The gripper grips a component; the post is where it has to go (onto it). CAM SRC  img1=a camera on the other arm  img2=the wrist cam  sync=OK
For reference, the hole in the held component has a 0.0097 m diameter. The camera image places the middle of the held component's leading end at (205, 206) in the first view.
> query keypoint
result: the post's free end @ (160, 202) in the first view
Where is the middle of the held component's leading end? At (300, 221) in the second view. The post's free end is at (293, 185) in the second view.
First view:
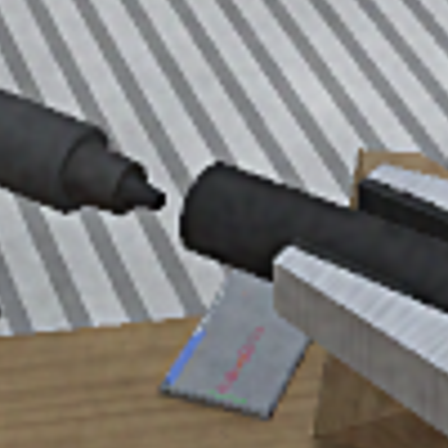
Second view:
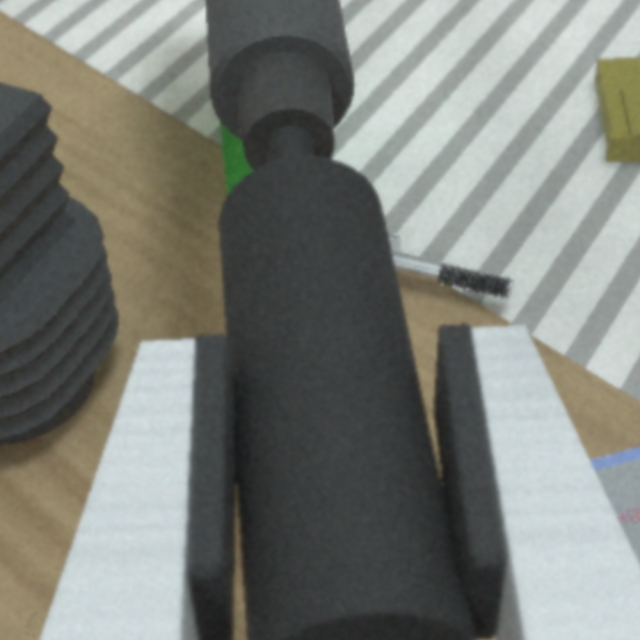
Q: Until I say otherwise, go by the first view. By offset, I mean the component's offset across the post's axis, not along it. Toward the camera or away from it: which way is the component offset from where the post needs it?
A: Toward
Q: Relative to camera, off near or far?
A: Near
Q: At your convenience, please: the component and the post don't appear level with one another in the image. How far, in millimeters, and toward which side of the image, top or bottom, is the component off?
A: Toward the top, 1.8 mm
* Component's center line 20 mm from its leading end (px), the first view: (330, 252)
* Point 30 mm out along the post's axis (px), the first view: (344, 276)
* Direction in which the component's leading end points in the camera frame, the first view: [-0.89, -0.28, 0.37]
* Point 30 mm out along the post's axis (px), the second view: (326, 460)
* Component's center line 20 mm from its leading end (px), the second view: (326, 406)
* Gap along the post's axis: 7.5 mm
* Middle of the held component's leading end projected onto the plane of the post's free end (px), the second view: (293, 162)
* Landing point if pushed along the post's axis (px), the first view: (160, 188)
